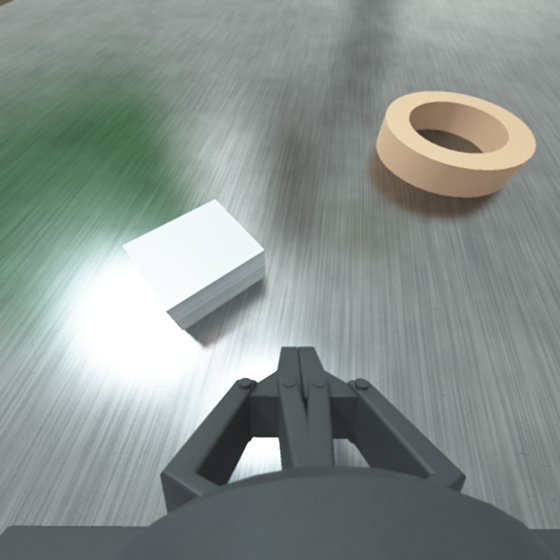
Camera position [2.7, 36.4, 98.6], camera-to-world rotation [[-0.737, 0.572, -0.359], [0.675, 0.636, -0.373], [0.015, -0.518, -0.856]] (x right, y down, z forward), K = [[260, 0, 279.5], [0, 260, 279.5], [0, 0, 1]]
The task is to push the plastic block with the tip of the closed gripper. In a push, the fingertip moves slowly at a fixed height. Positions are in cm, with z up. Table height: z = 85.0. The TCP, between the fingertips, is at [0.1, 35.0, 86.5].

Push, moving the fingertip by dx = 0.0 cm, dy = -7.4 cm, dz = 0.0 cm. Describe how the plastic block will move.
It slides along with almost no turn.
